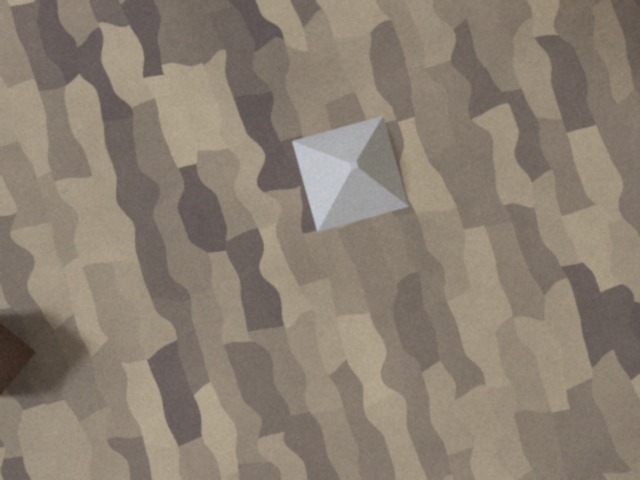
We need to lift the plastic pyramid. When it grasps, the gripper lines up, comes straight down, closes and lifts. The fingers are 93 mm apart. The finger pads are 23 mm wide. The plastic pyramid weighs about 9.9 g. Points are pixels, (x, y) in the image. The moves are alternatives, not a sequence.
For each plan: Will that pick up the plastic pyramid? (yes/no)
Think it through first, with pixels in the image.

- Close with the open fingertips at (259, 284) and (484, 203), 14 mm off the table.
Way in: clear.
Between the pads: nothing. They close 12 mm short of it.
Answer: no

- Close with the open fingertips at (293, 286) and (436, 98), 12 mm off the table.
Way in: clear.
The fingers overlap it by 7 mm from their tips.
They meet a corner or a slope.
That's too steep for friction to hold.
Answer: no
